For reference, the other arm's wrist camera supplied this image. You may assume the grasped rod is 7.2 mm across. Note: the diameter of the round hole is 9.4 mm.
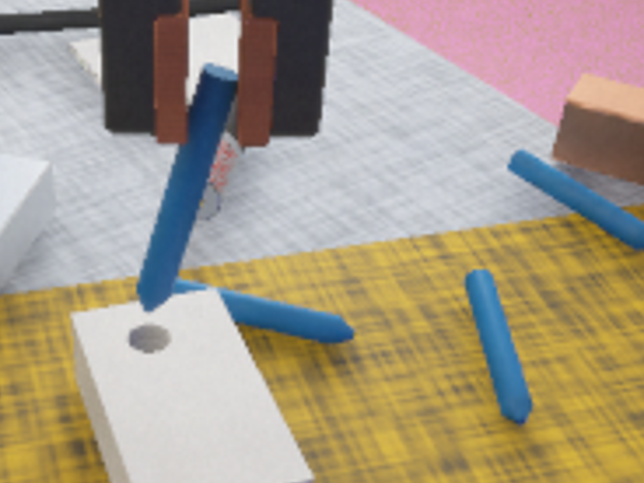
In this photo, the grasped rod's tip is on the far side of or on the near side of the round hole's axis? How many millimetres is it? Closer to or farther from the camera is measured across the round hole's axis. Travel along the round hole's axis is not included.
5.0 mm to the near side

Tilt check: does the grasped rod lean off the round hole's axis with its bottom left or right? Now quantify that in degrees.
16° left

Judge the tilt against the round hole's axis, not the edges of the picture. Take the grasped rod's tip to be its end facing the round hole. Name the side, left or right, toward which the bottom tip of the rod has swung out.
left

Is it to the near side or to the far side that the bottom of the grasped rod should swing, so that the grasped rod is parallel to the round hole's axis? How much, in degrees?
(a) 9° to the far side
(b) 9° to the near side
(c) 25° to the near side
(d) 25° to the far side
a
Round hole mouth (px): [149, 338]
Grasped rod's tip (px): [147, 310]
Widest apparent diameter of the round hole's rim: 44 px
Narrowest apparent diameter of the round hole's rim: 29 px
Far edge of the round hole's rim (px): [149, 324]
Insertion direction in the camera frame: [-0.04, 0.73, 0.69]
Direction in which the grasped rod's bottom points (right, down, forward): [-0.30, 0.80, 0.52]
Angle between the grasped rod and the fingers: 18°
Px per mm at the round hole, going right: 4.8
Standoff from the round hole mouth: 11.7 mm
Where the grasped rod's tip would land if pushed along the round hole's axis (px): [148, 354]
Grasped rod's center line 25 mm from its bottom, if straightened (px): [145, 205]
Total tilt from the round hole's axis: 18°
